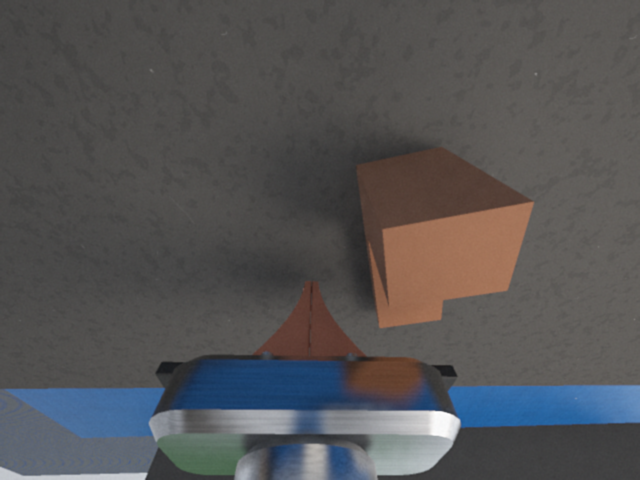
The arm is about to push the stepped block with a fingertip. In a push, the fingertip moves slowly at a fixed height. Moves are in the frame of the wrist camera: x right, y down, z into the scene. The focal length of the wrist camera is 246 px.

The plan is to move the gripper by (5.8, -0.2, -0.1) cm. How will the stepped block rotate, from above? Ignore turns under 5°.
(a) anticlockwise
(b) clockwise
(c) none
a

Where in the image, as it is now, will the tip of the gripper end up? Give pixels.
(399, 279)

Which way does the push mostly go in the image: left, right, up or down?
right

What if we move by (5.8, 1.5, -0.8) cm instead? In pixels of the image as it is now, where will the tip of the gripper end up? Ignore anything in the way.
(404, 309)

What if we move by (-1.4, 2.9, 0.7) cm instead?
(291, 323)
